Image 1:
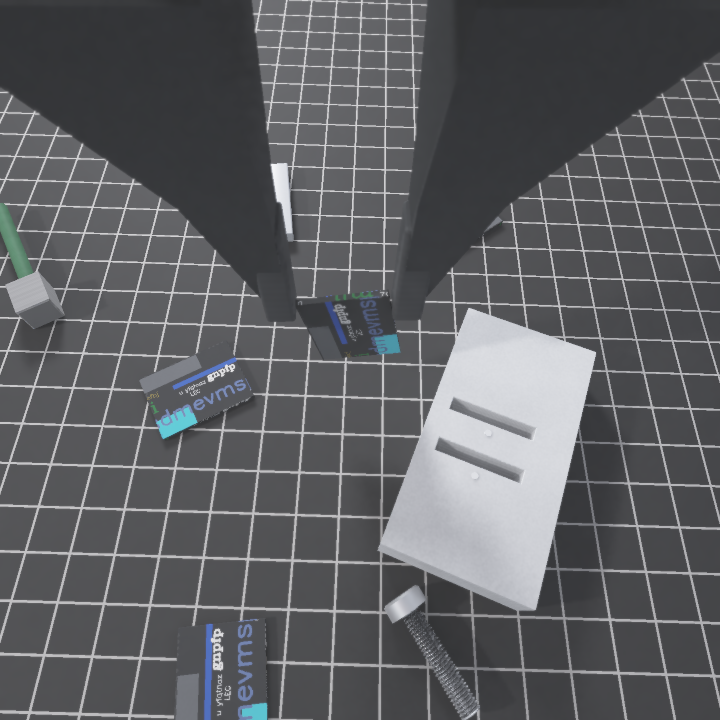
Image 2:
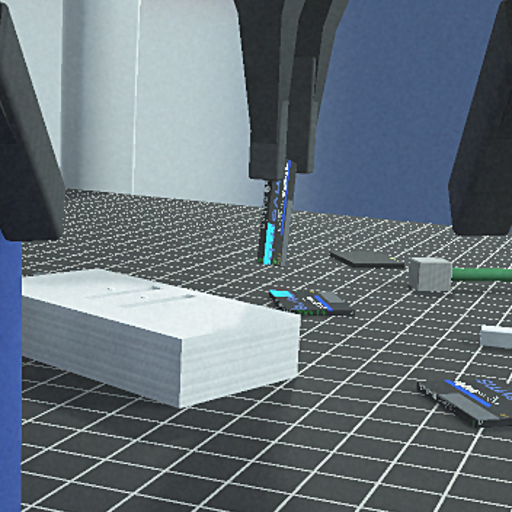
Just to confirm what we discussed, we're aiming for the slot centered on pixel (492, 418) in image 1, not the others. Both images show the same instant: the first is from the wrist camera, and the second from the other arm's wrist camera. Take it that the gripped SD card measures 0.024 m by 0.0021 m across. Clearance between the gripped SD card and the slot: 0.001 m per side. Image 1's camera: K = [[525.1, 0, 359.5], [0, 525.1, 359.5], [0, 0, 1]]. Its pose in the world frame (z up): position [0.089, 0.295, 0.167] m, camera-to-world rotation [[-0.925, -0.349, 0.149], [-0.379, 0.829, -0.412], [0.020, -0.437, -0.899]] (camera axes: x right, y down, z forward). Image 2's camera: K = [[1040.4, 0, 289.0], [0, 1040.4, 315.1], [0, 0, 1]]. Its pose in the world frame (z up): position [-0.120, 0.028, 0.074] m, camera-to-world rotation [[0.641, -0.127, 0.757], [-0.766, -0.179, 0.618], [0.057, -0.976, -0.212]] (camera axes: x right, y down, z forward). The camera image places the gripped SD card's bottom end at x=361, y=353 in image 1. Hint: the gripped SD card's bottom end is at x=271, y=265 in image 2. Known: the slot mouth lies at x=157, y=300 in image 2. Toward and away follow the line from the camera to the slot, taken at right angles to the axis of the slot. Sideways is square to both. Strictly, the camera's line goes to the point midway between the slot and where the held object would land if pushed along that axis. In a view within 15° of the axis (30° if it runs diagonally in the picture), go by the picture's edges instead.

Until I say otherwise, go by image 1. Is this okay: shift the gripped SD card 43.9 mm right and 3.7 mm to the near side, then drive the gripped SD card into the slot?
Not yet. Tilt the gripped SD card's back end 9.7 degrees right and 3.7 degrees to the far side, pivoting on its leading end. Twist it 23.7 degrees clockwise, as seen from its back end. Then make that move, and guide it straight in.
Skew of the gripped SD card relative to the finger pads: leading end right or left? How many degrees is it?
Right, 10.4 degrees
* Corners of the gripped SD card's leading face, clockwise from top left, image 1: x=323, y=354, x=400, y=346, x=400, y=352, x=323, y=360
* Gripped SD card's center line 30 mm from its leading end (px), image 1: x=342, y=301
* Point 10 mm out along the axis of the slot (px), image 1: x=501, y=406
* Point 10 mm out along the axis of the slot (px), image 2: x=158, y=264
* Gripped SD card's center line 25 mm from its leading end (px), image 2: x=280, y=181
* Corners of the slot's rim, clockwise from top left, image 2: x=115, y=305, x=186, y=294, x=197, y=296, x=125, y=308
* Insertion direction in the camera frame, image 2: [-0.06, 0.98, 0.21]
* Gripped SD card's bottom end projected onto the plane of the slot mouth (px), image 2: x=270, y=284
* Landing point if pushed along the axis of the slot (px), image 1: x=360, y=361
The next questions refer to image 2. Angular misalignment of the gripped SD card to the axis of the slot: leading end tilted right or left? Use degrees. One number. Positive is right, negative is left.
-3.6
